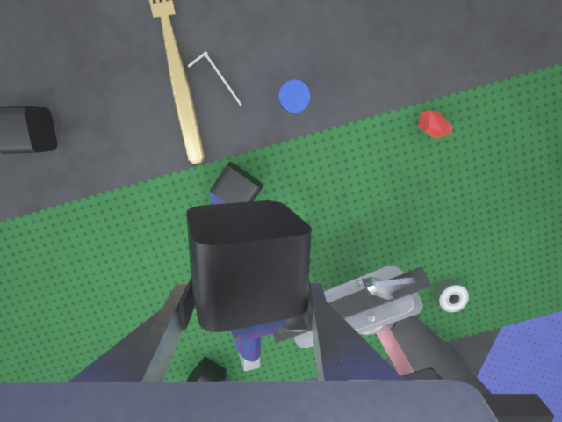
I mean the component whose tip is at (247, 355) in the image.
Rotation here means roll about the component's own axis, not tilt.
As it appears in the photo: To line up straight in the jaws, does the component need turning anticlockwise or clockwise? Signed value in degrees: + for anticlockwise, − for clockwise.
-19
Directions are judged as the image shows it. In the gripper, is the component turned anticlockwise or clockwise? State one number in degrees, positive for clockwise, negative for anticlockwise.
-19
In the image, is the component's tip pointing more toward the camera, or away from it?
Away
